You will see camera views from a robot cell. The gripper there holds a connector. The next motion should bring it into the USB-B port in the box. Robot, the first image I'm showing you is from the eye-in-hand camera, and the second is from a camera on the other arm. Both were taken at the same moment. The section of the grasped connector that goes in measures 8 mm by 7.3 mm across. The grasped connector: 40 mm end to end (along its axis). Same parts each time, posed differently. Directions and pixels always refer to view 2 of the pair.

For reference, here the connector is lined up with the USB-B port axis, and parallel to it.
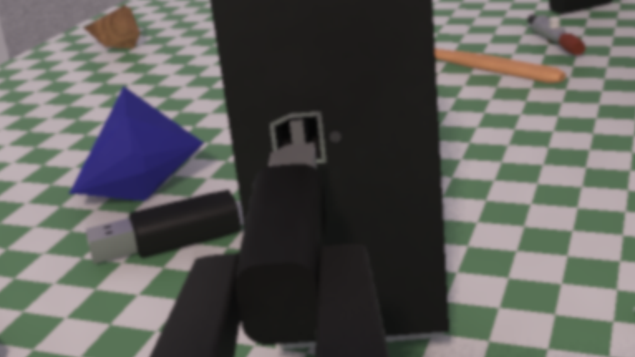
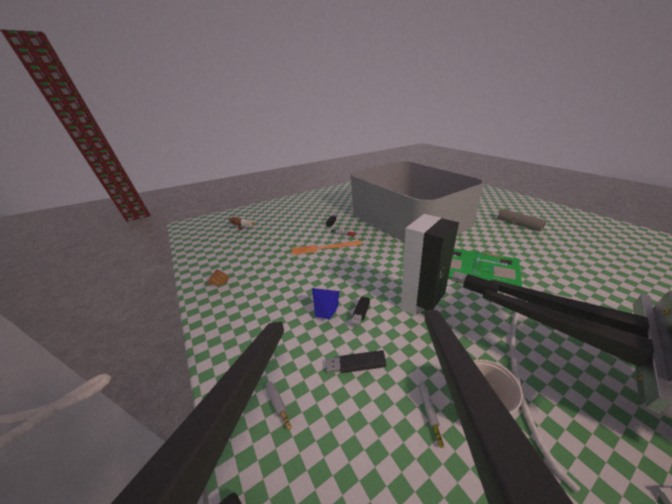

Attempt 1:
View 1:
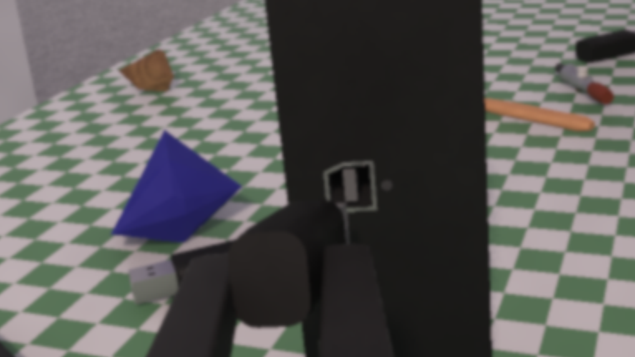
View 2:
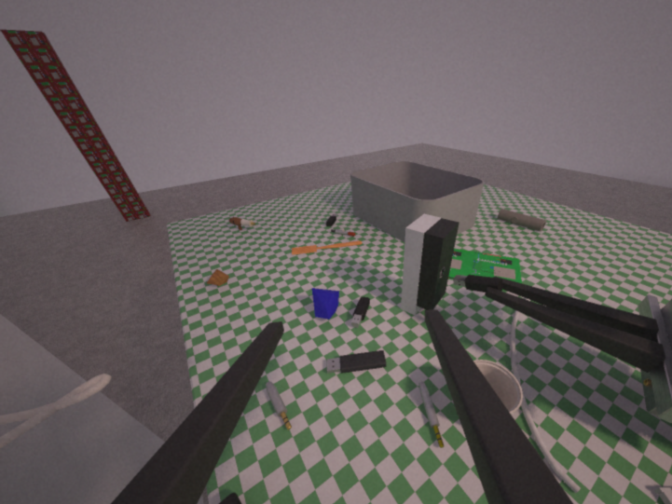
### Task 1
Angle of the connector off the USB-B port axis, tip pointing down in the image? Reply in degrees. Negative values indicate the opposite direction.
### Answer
+10

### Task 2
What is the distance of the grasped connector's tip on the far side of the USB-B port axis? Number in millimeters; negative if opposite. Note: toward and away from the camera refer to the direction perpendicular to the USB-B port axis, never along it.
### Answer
-3

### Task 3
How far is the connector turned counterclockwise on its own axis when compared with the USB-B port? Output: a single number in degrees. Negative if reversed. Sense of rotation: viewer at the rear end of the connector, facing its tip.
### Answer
+2

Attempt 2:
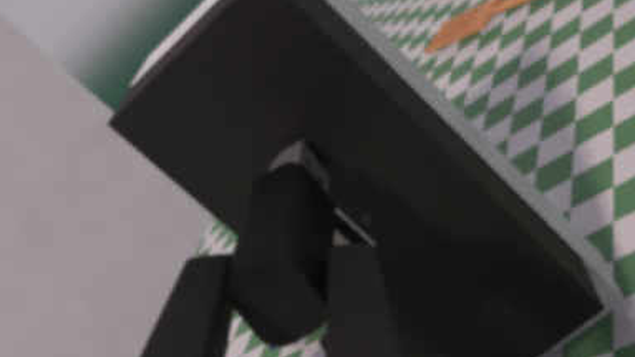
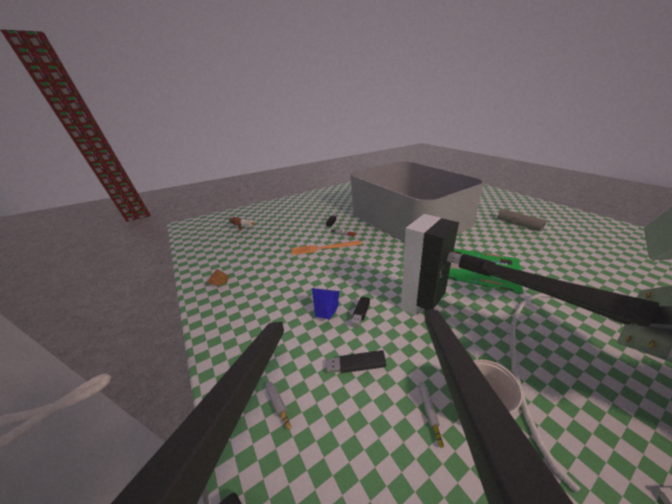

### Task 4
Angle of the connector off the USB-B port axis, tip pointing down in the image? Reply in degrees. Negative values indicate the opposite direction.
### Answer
+1

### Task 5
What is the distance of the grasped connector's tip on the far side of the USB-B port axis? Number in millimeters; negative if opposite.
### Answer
-4

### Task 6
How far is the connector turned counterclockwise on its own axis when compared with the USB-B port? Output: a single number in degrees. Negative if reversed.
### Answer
-11

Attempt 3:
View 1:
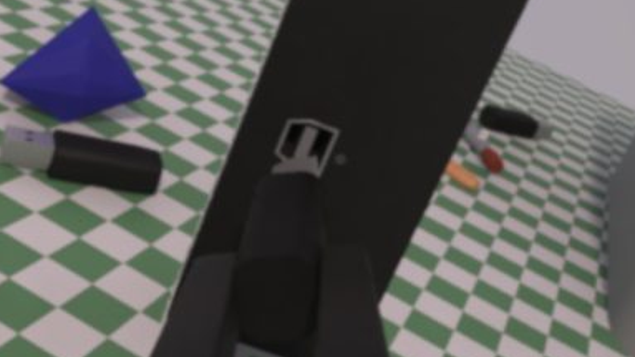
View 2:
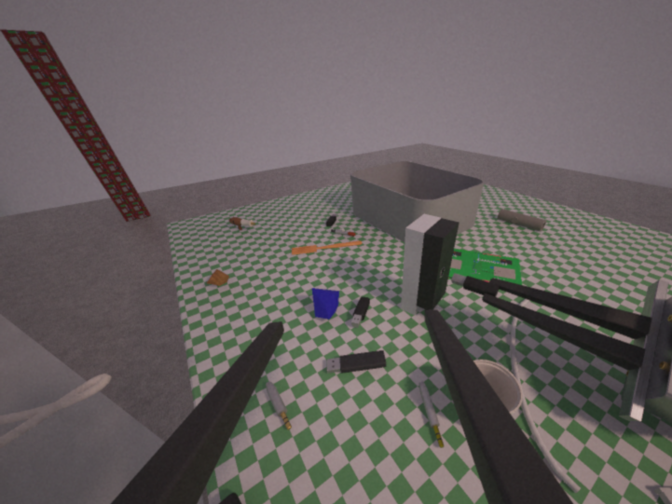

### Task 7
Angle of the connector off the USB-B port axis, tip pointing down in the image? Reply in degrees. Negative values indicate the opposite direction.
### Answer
+1

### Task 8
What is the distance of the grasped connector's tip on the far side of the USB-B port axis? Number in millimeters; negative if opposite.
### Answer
+1

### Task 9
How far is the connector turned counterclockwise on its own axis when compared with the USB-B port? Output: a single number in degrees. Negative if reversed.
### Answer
+27

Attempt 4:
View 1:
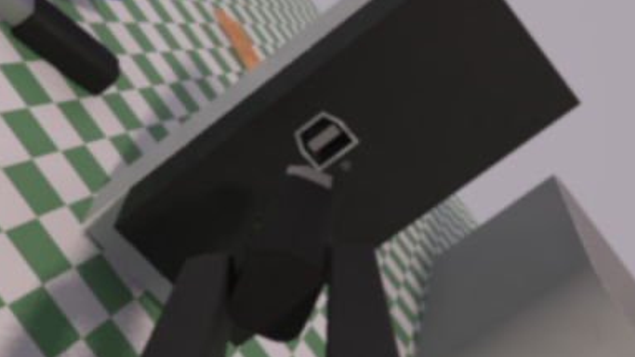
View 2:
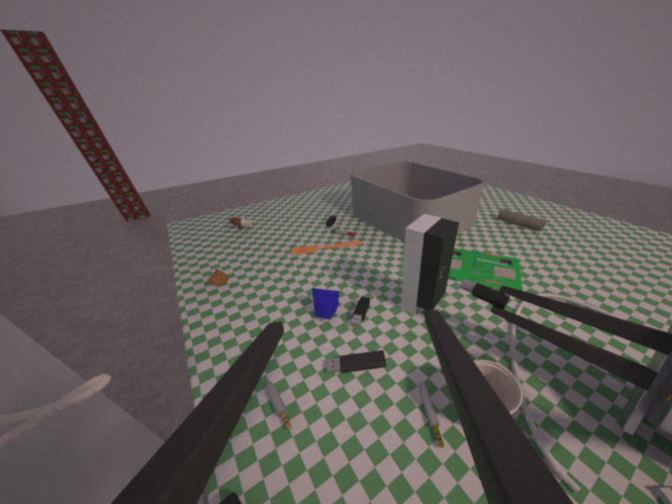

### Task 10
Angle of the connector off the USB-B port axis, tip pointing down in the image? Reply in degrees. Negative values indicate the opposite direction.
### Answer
-4

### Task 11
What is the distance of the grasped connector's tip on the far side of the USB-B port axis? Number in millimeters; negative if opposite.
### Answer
0

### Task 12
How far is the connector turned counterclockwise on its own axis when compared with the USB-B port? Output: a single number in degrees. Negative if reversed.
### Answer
+28
